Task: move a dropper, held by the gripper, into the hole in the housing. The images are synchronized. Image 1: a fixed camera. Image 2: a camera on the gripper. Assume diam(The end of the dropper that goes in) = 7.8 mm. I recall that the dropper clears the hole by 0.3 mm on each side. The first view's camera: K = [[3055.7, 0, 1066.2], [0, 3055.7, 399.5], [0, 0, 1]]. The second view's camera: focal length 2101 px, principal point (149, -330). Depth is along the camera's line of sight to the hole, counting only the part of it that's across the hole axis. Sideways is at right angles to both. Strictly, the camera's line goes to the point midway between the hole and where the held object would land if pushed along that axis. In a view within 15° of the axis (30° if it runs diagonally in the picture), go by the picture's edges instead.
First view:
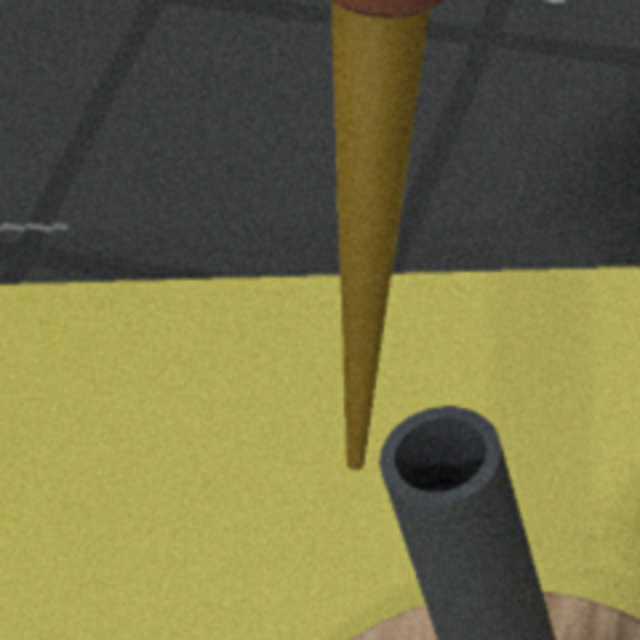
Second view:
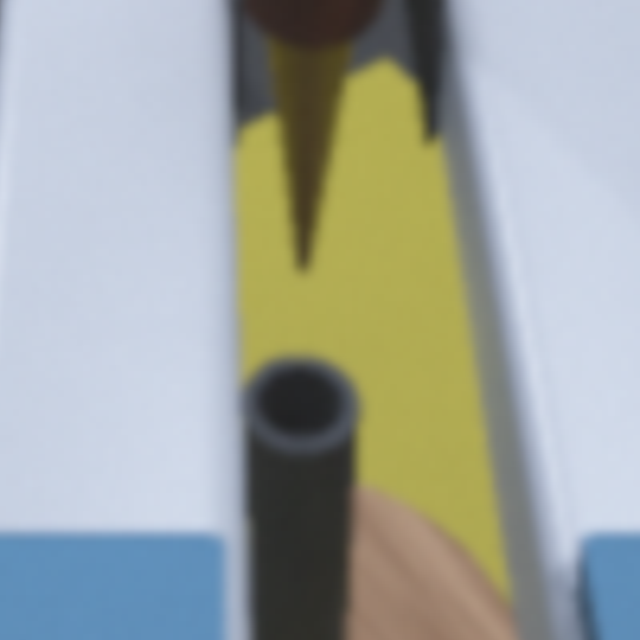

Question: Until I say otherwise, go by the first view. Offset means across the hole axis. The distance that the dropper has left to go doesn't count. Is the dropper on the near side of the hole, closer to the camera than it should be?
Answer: Yes
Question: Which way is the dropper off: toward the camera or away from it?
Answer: Toward the camera, 4.6 mm.
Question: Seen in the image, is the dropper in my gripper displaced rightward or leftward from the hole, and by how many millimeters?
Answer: Leftward, 7.4 mm
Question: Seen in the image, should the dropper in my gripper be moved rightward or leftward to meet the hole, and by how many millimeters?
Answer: Rightward, 7.4 mm
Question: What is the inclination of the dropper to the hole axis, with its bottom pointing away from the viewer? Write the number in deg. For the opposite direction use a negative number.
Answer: -10
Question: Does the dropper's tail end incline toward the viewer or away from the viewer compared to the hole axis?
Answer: Away
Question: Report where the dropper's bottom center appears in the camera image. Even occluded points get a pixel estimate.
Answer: (355, 464)
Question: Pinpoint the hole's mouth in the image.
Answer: (440, 454)
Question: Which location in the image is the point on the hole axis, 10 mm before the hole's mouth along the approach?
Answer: (420, 389)
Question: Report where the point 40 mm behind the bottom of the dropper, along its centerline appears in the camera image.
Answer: (376, 84)
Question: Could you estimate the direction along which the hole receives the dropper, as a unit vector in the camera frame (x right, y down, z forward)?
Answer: [0.01, 0.59, 0.81]
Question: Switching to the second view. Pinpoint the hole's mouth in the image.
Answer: (300, 401)
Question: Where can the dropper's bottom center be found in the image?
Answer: (303, 265)
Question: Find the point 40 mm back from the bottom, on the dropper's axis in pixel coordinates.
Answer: (309, 51)
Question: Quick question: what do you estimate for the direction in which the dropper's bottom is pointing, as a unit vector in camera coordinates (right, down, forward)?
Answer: [0.04, 0.64, 0.76]
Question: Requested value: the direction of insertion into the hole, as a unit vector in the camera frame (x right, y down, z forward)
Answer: [0.02, 0.86, 0.51]
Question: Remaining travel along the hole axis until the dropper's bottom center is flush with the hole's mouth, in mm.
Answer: 8.4 mm
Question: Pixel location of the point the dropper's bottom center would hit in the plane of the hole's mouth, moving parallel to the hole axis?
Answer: (301, 328)
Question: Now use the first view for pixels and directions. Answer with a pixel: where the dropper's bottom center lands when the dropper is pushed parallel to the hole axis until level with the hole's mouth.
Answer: (374, 518)
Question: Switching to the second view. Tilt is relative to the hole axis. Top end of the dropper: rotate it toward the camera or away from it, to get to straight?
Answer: Away
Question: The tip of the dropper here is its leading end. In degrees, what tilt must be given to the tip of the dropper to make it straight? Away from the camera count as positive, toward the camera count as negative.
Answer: -19°
